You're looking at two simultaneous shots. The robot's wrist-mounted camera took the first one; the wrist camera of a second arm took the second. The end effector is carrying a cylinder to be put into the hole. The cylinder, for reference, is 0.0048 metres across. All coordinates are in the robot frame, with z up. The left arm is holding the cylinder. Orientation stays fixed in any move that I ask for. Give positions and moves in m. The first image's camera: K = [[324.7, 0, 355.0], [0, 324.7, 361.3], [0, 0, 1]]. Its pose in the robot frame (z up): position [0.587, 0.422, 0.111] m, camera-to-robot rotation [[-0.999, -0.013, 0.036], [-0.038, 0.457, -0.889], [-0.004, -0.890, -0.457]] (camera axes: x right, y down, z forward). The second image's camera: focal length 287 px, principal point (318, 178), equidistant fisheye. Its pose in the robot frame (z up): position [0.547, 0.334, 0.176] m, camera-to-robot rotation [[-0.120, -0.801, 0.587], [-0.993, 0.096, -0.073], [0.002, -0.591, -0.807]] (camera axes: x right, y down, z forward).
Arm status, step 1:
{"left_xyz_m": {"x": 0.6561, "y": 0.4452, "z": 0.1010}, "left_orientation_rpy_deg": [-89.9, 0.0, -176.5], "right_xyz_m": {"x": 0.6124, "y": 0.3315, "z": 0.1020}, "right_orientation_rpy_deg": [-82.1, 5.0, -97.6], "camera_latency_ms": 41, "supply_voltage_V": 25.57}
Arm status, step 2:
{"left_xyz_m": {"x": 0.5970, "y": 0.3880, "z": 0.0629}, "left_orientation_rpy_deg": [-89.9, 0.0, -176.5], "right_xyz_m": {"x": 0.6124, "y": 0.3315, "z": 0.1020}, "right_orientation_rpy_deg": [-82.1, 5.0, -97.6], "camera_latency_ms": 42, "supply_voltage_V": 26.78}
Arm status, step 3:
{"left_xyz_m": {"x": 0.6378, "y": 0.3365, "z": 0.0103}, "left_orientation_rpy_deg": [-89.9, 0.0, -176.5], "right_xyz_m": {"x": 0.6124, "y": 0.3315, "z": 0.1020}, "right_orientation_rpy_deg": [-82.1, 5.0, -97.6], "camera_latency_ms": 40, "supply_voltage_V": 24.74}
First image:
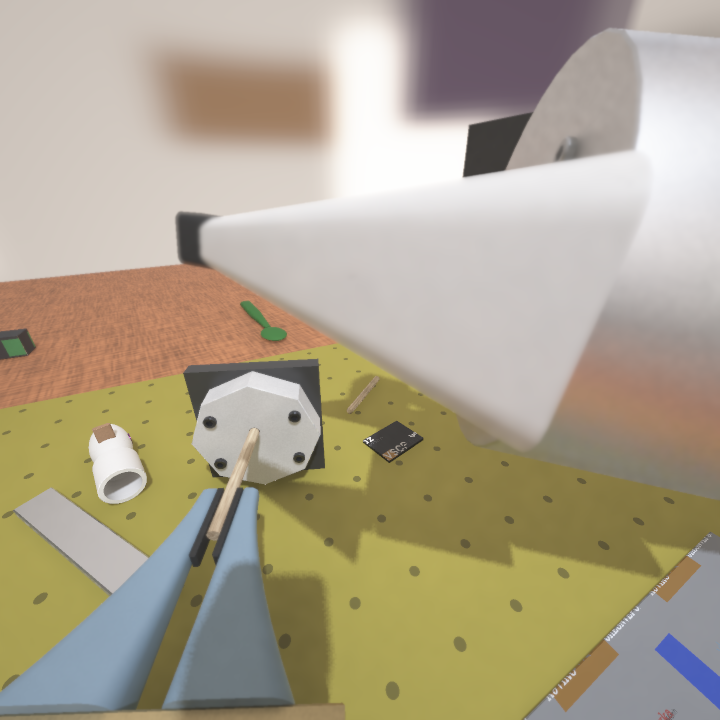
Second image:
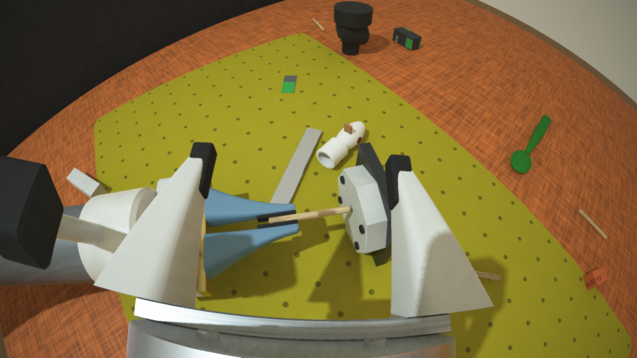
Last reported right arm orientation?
[-82.1, 5.0, -97.6]
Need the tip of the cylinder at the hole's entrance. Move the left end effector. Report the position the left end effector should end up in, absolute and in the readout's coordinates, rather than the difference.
{"x": 0.6388, "y": 0.3356, "z": 0.0081}
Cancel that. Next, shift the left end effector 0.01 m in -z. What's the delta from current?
{"x": 0.0000, "y": 0.0000, "z": -0.0100}
